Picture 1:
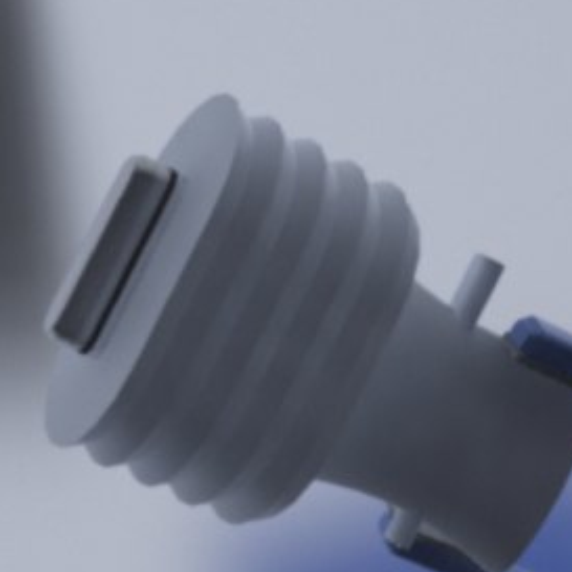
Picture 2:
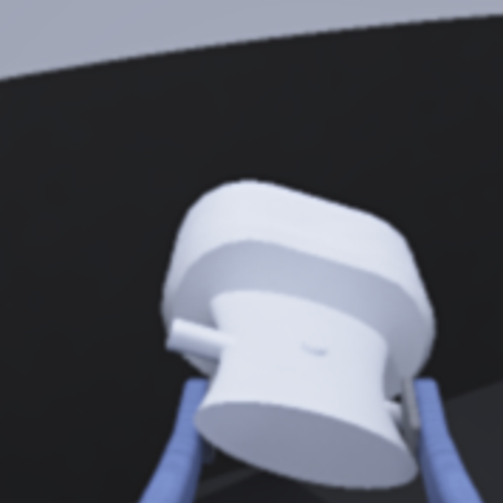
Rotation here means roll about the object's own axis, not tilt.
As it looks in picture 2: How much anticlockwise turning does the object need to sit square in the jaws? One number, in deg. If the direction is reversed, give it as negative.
19
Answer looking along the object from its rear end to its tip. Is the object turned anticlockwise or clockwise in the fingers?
clockwise
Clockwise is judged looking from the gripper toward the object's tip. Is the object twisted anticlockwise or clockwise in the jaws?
clockwise
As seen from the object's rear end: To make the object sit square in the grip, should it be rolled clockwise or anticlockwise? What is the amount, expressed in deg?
anticlockwise, 19°
